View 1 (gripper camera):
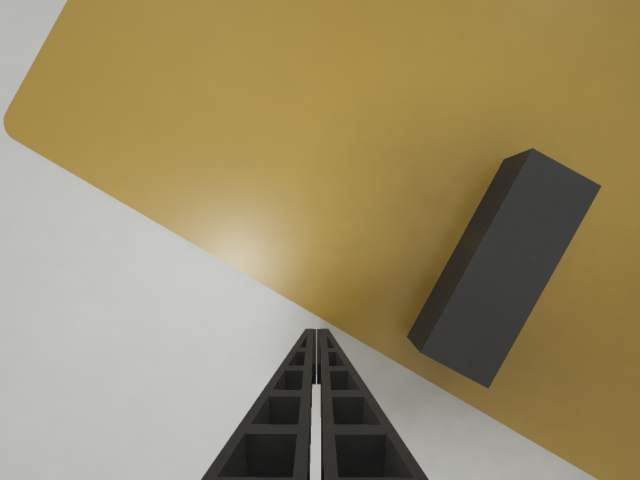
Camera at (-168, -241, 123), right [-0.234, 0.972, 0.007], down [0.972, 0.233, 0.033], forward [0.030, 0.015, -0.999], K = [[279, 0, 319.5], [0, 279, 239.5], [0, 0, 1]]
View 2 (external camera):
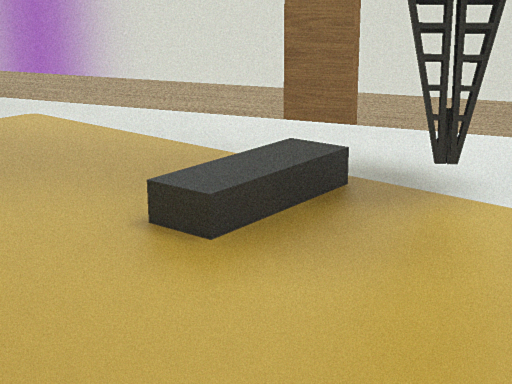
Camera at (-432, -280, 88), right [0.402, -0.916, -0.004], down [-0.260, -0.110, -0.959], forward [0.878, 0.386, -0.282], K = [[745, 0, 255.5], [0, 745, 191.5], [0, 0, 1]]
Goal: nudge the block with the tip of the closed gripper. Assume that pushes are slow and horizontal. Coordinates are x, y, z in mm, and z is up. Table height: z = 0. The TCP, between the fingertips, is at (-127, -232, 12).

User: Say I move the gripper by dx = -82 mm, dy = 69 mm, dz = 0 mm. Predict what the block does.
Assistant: It slides, and turns clockwise by about 15° (seen from above).
